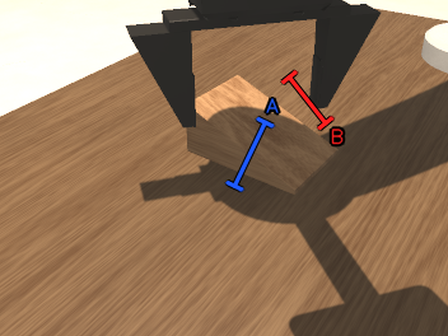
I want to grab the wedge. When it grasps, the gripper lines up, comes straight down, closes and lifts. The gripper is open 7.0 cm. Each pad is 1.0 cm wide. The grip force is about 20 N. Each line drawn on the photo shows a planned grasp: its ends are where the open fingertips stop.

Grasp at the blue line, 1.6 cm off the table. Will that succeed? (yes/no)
no
